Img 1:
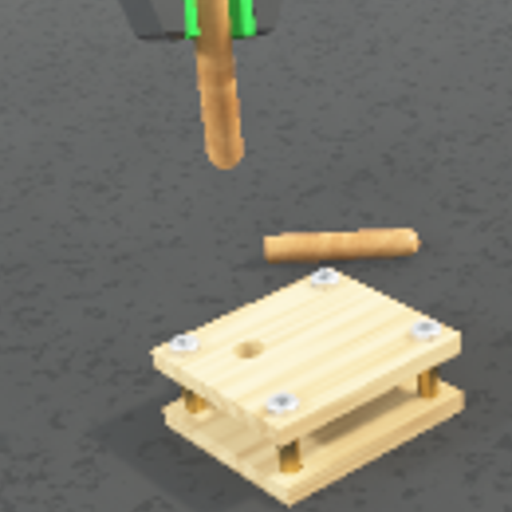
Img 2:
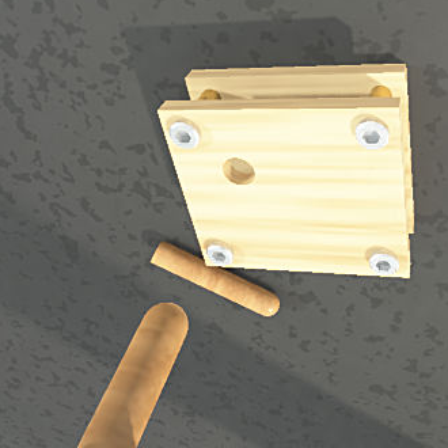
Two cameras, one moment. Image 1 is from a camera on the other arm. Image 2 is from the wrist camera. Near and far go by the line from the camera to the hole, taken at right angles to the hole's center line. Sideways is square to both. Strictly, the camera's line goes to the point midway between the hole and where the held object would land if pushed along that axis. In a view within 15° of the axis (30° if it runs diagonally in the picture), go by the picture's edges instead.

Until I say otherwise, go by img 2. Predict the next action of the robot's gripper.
Swing the held dowel's back end 11° closer to the camera, pivoting on its tip. Shift the held dowel 1.0 mm left and 4.4 mm farther from the camera. Then slide it straight in.

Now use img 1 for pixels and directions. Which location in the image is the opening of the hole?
[248, 349]

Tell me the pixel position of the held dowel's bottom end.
[226, 165]

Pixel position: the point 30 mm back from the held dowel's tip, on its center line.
[211, 30]

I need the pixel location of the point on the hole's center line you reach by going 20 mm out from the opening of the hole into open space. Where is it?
[236, 268]

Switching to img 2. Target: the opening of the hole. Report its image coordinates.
[238, 171]

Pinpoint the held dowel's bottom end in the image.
[174, 306]

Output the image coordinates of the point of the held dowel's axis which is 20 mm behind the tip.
[112, 435]

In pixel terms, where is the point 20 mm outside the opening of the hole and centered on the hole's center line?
[206, 232]

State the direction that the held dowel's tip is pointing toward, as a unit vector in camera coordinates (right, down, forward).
[0.25, -0.68, 0.69]

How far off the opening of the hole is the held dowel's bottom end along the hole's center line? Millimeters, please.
41.0 mm

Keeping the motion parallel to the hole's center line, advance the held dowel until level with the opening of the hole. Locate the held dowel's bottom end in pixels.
[249, 160]

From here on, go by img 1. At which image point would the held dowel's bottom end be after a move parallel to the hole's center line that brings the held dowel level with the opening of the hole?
[251, 338]
